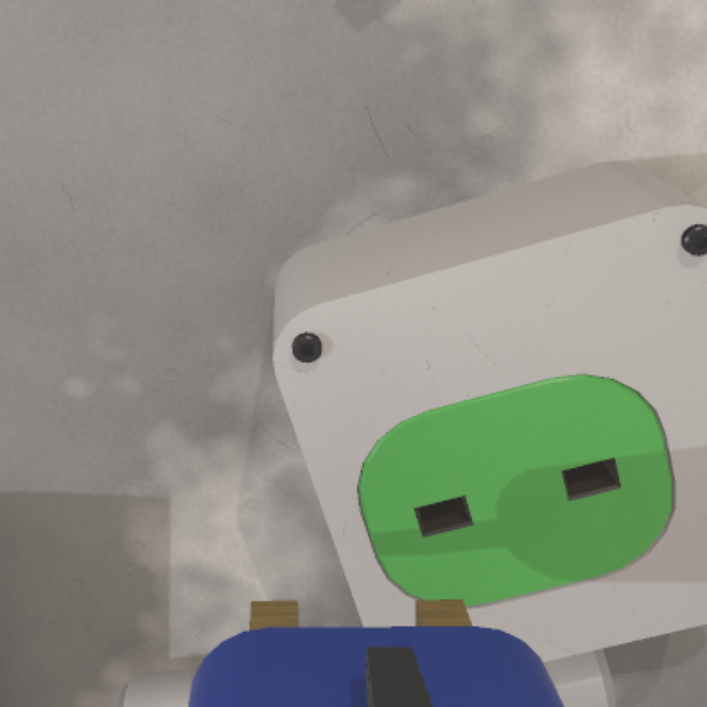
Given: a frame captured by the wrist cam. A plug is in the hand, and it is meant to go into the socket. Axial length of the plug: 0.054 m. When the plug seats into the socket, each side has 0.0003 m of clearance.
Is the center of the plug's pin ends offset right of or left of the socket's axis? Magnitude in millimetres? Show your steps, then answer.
Tip at [356, 611], socket at [517, 498]
Gap along the axis ≈ 12.0 mm
Pushed straight in, it lands at [349, 545]
Its miss has a component of 174.5 px left
Scale that way ≈ 6.79 px/mm
Offset = 174.5 / 6.79 = 25.7 mm
Answer: left, 25.7 mm
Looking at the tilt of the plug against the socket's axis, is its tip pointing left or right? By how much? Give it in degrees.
left, 3°
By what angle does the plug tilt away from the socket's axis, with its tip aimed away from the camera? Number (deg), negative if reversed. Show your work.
Tip at [356, 611]
10 mm back along its center line: [364, 665]
If it were straight, that would be at [363, 679]
The difference has a component of 11.8 px toward the camera
At about 6.45 px/mm, that's 11.8 / 6.45 = 1.8 mm
Its back end leans asin(1.8 / 10) = 10° that way, so its tip points away from the camera
Answer: +10
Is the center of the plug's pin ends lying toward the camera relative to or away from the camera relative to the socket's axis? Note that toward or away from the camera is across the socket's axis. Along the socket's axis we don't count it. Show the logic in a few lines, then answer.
Tip at [356, 611], socket at [517, 498]
Gap along the axis ≈ 12.0 mm
Pushed straight in, it lands at [349, 545]
Its miss has a component of 9.7 px away from the camera
Scale that way ≈ 5.61 px/mm
Offset = 9.7 / 5.61 = 1.7 mm
Answer: away
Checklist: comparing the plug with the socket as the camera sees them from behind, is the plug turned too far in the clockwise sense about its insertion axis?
Yes
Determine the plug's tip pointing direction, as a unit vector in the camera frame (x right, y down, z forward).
[-0.01, -0.09, 1.00]
